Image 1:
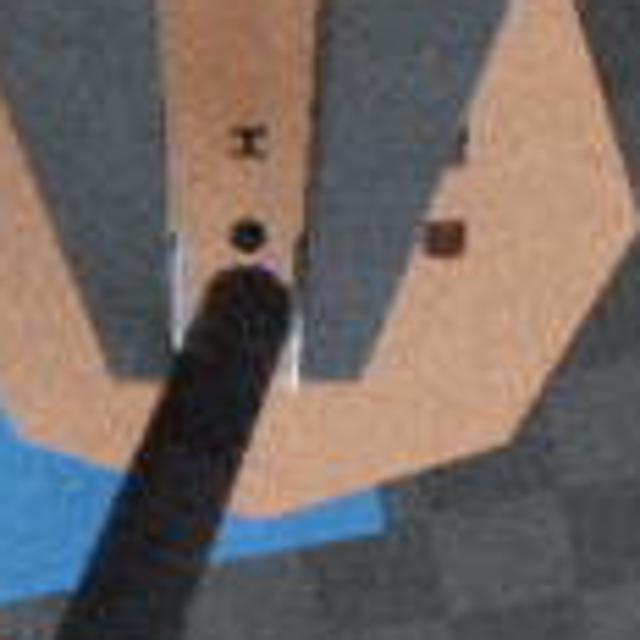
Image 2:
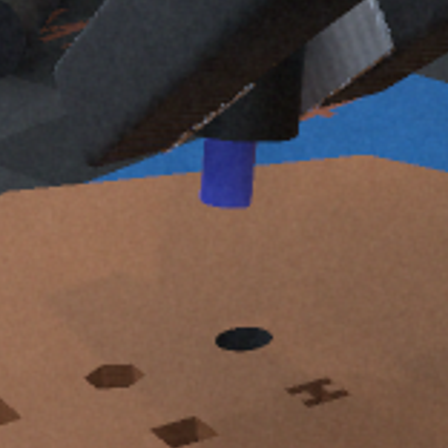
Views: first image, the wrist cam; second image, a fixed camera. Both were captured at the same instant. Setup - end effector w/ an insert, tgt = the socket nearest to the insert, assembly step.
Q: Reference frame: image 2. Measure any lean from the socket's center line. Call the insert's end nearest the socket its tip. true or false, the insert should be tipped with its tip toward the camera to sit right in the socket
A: false
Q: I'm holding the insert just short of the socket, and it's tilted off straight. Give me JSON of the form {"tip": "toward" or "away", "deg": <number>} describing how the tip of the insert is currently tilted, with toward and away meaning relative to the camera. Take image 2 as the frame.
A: {"tip": "toward", "deg": 9}
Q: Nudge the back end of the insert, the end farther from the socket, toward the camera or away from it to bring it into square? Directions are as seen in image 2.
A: Toward the camera
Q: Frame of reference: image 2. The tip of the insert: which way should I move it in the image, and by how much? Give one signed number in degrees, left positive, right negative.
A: -10°
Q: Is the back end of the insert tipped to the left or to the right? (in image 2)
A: right
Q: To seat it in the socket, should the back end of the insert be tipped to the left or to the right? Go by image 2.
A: left
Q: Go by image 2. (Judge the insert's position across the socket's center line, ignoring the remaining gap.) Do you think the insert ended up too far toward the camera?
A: Yes
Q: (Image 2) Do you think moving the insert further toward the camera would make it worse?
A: Yes
